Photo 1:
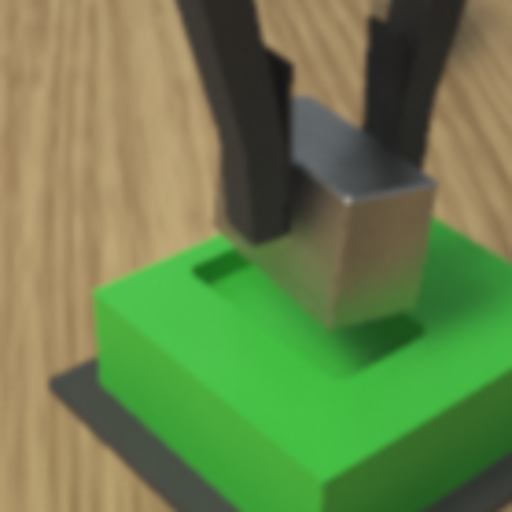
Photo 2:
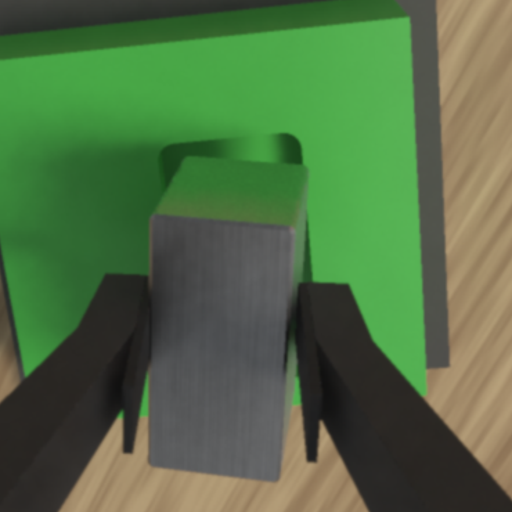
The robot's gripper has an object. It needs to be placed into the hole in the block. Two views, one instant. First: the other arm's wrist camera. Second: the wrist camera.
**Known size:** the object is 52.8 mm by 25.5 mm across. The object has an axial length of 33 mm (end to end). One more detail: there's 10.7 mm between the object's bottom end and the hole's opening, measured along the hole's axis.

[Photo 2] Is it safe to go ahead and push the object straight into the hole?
Not yet. Tilt the object's back end 7.4° right, pivoting on its leading end. Roll it 8.0° counterclockwise, as seen from its back end. Then guide it straight in.

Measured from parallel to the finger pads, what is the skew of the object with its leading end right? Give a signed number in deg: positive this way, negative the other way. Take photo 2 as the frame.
7.4
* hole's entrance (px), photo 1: [305, 299]
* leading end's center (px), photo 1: [309, 267]
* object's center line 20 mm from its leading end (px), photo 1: [320, 193]
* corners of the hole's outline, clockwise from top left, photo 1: [185, 269], [277, 227], [432, 331], [338, 384]
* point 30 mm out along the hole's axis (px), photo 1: [308, 196]
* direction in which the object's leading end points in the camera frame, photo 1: [-0.08, 0.87, 0.49]
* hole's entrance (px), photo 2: [241, 264]
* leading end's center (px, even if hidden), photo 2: [241, 278]
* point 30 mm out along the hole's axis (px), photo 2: [240, 325]
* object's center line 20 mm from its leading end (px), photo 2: [227, 322]
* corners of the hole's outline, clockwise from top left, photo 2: [155, 145], [300, 131], [320, 375], [187, 385]
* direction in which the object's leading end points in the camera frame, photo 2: [0.18, -0.36, 0.92]
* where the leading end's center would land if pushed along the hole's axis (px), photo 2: [241, 258]
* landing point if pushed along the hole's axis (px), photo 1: [308, 302]

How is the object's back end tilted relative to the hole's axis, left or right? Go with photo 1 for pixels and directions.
right

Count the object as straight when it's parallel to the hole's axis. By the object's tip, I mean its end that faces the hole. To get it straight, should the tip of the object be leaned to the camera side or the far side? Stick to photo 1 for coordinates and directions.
Lean it 5.7° to the far side.

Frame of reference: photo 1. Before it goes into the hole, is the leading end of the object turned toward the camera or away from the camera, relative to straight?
toward
